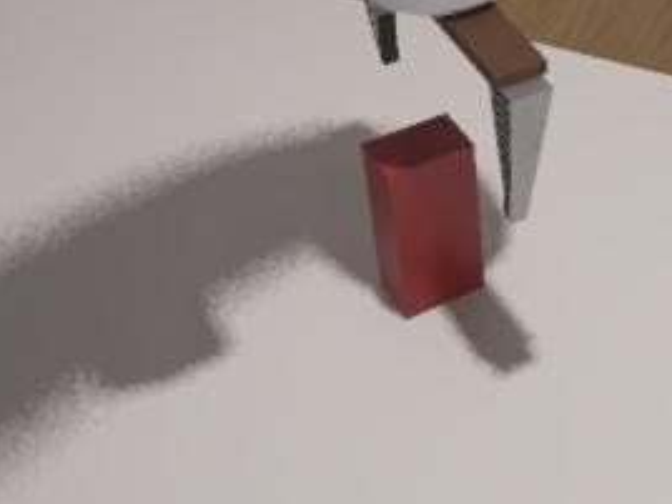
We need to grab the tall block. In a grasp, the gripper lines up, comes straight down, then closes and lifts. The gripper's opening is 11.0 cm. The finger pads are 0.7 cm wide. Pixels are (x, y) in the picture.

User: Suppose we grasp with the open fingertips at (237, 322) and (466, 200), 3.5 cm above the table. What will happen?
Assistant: It's held firmly, and lifts cleanly.
